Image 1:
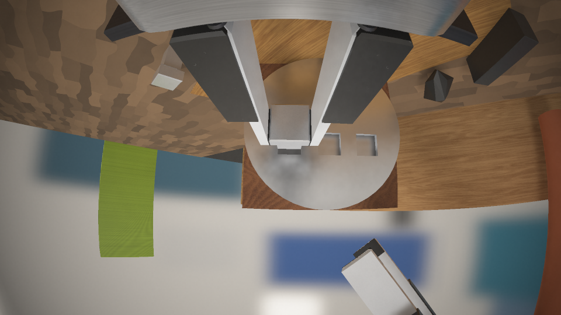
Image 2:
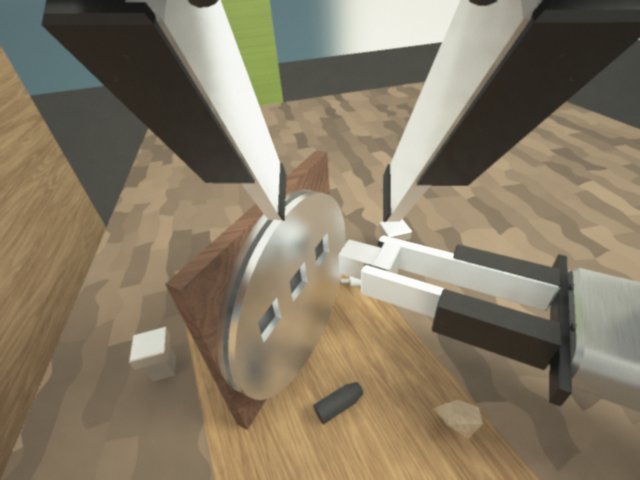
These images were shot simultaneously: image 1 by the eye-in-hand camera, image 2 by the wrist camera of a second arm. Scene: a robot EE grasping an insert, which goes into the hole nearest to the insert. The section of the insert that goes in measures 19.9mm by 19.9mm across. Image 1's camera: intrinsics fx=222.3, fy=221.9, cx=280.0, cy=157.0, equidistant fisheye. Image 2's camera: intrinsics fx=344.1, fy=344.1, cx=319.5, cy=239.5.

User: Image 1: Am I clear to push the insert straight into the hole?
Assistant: Yes. It's lined up and straight, so guide it straight in.
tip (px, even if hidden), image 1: [289, 137]
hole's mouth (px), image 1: [289, 143]
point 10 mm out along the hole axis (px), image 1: [289, 140]
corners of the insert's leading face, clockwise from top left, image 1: [278, 127], [300, 127], [300, 148], [278, 148]
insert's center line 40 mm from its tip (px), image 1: [289, 122]
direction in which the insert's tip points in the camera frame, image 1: [0.03, 0.18, 0.98]
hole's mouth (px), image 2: [322, 250]
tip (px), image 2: [343, 256]
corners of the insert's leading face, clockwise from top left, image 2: [348, 240], [348, 257], [339, 272], [338, 254]
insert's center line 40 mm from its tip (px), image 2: [391, 270]
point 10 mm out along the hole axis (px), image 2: [333, 253]
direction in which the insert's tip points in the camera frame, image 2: [-0.89, -0.25, 0.39]
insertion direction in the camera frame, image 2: [-0.89, -0.24, 0.39]
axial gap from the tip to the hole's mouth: 19.2 mm
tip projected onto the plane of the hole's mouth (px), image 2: [322, 250]
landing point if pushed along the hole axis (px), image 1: [289, 143]
